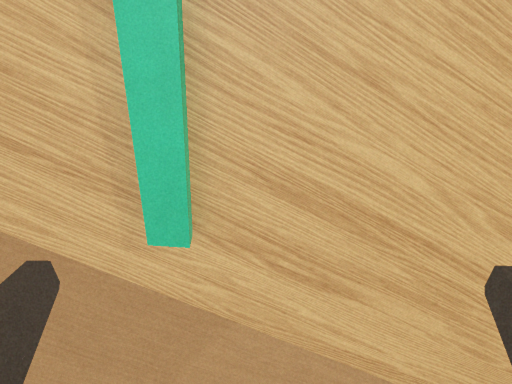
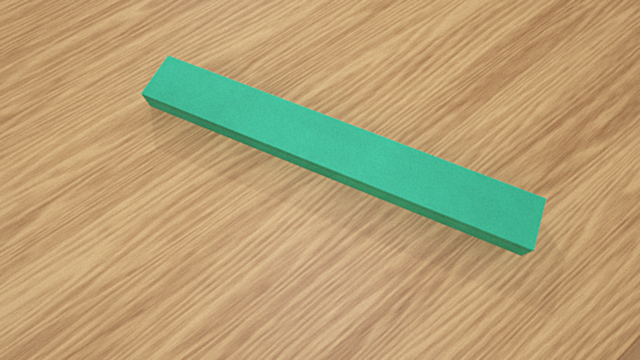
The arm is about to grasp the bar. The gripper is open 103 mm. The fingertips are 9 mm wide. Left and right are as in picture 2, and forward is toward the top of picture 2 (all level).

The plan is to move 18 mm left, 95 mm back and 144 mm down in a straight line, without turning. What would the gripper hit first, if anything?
Nothing
